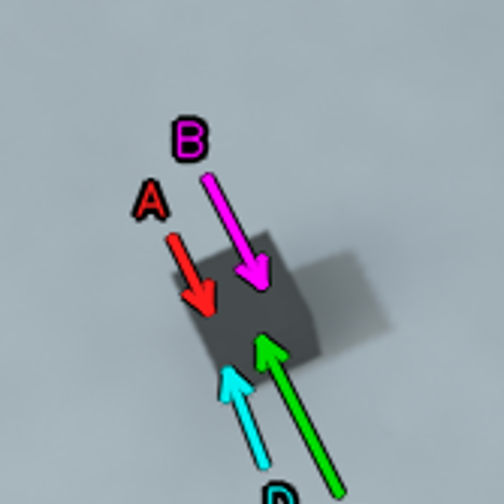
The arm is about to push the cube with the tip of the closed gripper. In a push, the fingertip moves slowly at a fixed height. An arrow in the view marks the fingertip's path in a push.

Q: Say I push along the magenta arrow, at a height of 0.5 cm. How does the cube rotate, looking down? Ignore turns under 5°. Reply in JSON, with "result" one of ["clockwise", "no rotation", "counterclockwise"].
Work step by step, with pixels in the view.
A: The push goes from [207, 178] to [262, 285].
In the view, it goes mostly down.
The center of mass is at [248, 315]. Projected to the push's height, it's at [251, 327].
The push's line passes right of the center of mass.
Pushing down, right of the center of mass, turns it clockwise.
Answer: {"result": "clockwise"}
